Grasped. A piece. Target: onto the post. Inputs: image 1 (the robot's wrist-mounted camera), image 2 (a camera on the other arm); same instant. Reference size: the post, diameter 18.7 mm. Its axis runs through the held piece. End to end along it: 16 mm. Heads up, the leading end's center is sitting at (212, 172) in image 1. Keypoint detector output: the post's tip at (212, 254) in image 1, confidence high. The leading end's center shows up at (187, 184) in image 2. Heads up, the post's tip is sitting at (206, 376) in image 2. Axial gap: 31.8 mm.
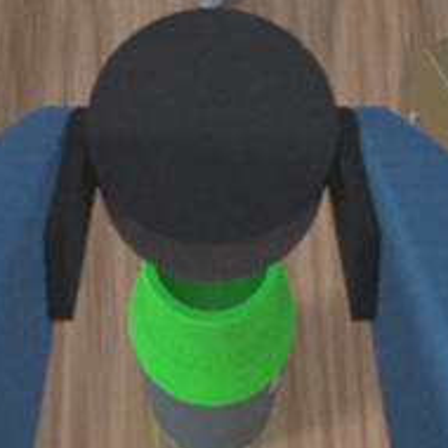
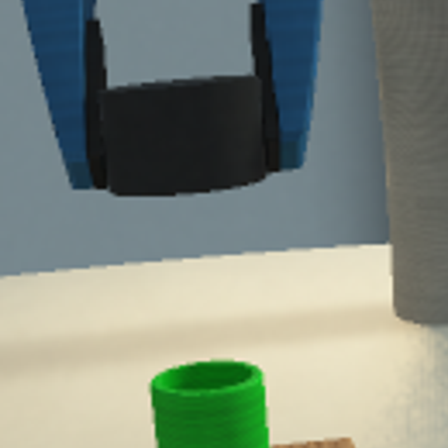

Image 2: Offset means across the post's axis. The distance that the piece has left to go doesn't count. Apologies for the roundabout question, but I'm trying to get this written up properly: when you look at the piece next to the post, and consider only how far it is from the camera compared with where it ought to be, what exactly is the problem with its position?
It's too close to the camera
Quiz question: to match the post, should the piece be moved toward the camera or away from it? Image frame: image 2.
Away from it
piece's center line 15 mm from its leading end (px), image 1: (212, 126)
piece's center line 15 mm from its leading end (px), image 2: (178, 88)
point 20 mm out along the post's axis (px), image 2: (194, 256)
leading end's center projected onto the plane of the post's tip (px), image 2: (206, 378)
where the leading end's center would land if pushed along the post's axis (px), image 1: (212, 245)
